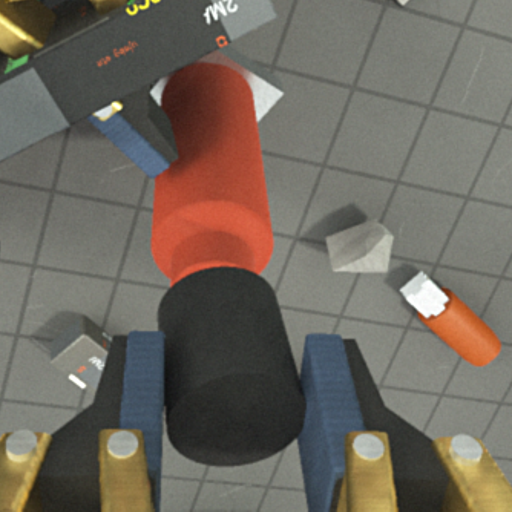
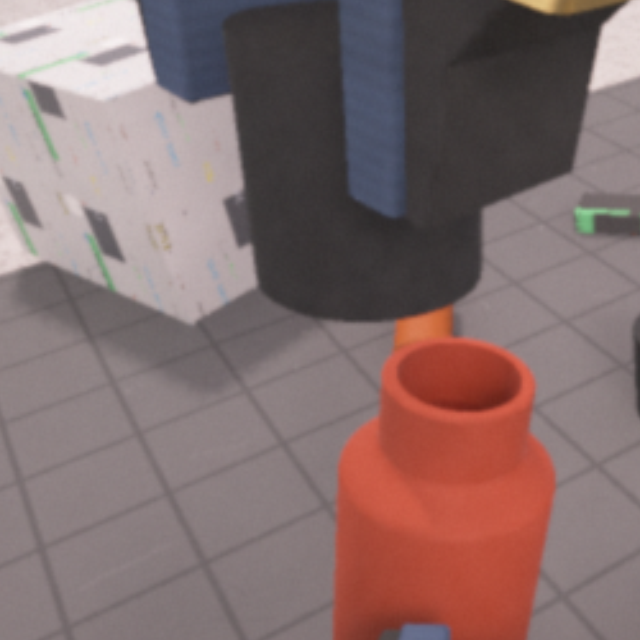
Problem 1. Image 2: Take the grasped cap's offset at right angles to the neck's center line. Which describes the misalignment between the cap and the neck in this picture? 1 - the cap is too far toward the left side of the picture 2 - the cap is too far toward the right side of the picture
1

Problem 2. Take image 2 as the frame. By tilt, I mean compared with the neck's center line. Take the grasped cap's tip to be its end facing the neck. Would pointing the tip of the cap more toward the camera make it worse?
Yes

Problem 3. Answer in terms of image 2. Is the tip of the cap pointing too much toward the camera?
Yes

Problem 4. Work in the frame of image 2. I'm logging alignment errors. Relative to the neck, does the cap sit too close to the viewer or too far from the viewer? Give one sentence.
It sits too close to the viewer.

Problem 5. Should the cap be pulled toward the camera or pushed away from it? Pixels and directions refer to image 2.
pushed

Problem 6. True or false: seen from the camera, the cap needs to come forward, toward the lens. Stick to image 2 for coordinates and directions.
False

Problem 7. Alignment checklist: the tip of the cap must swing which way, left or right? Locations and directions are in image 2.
left

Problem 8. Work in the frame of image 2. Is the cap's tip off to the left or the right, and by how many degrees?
The right, 6°
